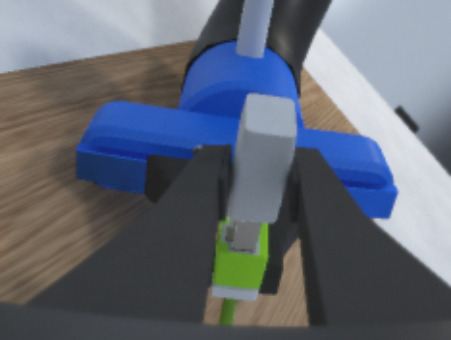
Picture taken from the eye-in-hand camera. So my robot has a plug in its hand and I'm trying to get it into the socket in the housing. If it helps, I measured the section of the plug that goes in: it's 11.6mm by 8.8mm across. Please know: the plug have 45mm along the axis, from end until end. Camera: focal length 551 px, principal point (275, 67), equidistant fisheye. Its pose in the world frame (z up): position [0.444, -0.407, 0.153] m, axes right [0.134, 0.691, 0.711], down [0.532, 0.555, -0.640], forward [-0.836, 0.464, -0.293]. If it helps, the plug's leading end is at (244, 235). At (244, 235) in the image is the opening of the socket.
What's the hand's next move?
It's lined up and straight, so push it straight in.

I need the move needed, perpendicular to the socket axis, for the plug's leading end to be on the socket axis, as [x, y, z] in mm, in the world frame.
[0.1, 0.0, 0.0]

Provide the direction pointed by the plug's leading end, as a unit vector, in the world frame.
[0.00, 0.58, -0.82]

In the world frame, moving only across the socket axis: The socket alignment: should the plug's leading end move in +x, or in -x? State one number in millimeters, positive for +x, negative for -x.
0
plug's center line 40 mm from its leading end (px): (267, 129)
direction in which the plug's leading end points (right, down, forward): [-0.18, 0.84, 0.51]
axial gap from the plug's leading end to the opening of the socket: 0 mm
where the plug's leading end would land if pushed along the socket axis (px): (244, 235)
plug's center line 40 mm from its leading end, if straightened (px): (267, 129)
